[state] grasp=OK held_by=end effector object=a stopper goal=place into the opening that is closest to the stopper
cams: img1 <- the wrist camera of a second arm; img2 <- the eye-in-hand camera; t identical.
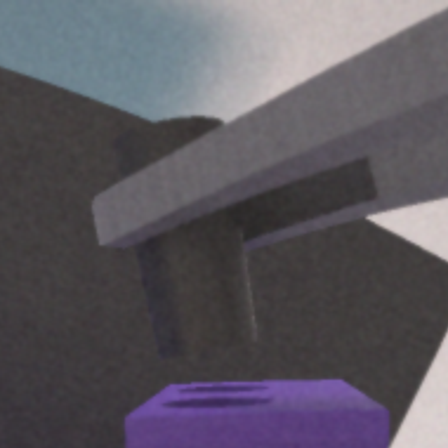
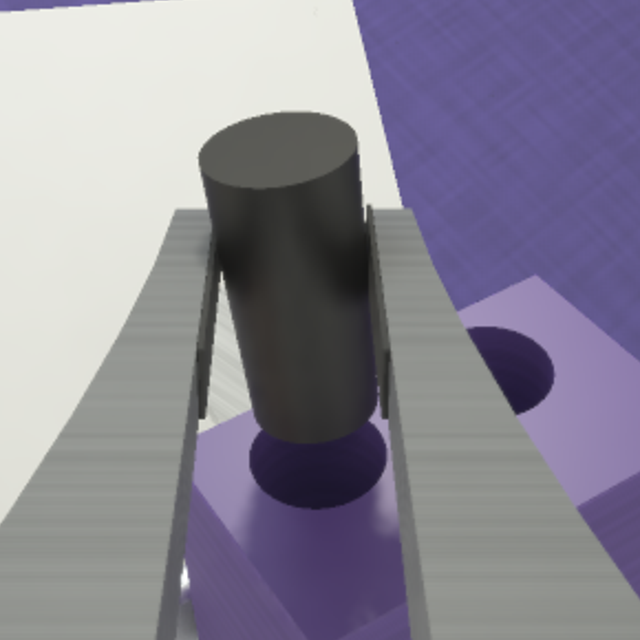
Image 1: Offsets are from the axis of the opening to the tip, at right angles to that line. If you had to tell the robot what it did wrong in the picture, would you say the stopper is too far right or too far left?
I'd say it's too far left.

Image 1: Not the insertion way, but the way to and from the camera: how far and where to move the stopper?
0.9 mm closer to the camera

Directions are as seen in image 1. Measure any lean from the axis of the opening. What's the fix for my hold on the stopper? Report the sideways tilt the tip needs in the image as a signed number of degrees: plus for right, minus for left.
-8°

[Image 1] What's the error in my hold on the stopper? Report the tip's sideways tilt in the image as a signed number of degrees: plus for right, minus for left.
8°
